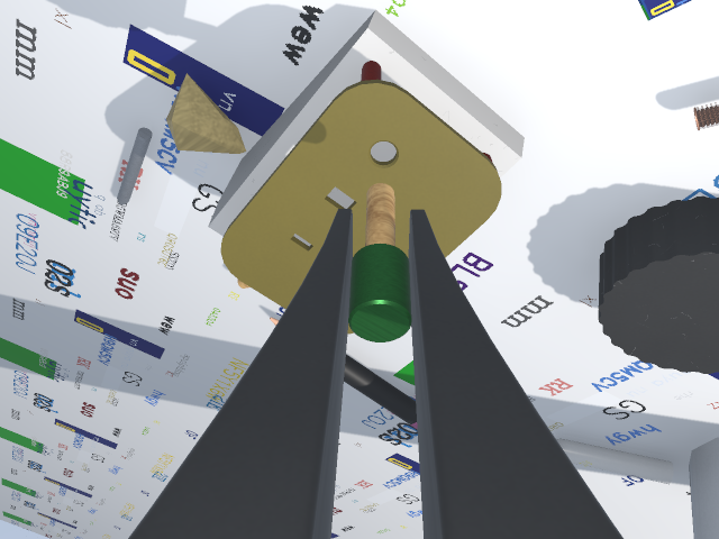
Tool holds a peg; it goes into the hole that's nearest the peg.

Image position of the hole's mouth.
[383, 154]

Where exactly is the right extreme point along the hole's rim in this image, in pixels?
[396, 154]

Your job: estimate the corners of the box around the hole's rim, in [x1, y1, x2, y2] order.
[370, 142, 396, 166]

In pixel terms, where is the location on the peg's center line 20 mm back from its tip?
[380, 253]

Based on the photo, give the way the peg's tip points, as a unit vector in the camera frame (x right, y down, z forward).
[0.03, -0.68, 0.73]

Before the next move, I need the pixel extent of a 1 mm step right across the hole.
4.1

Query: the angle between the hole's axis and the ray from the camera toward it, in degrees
26

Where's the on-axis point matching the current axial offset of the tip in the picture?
[383, 192]

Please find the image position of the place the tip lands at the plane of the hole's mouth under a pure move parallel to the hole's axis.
[381, 154]

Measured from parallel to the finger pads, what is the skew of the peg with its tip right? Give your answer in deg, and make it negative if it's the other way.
0

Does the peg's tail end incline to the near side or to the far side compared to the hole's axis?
Far side

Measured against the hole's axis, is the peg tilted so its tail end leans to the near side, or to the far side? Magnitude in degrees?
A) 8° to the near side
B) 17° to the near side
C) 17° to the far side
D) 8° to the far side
D
